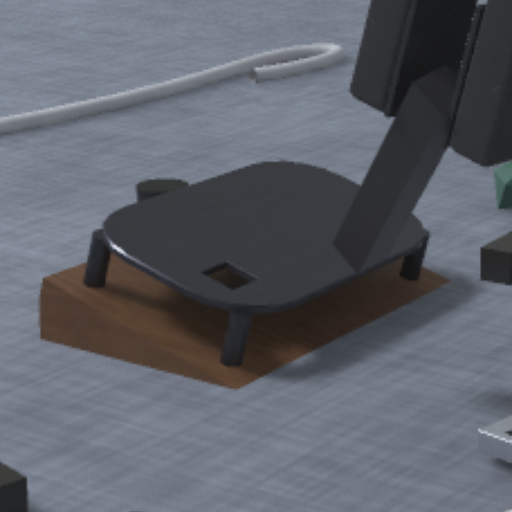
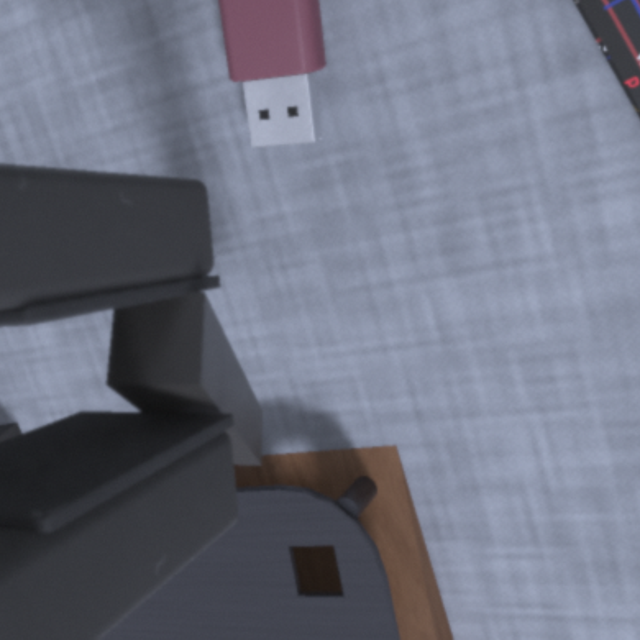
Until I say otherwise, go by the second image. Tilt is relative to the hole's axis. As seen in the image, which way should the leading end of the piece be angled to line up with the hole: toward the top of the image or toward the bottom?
top

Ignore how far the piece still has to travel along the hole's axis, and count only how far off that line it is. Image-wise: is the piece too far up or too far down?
Too far up

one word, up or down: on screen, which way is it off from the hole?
up

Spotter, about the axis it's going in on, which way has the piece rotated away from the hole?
Clockwise

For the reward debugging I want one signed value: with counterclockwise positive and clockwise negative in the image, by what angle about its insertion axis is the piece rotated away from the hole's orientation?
-6.2°

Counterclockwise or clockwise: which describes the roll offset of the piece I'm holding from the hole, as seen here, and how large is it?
Clockwise, 6.2°.

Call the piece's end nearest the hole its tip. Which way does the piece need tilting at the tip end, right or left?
Right

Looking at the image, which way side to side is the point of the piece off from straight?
Left

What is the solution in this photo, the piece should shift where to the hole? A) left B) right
B
